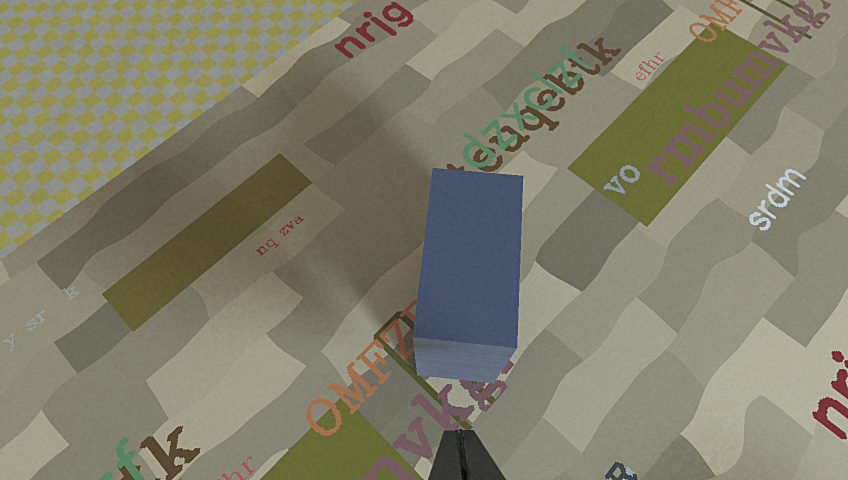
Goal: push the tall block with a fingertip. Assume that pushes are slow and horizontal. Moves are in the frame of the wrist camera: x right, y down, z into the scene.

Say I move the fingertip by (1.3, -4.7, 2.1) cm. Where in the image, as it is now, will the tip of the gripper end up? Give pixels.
(490, 303)

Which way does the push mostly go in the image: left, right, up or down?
up

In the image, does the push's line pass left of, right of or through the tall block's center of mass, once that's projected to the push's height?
Right of it

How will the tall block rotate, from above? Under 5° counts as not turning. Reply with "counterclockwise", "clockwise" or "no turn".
counterclockwise
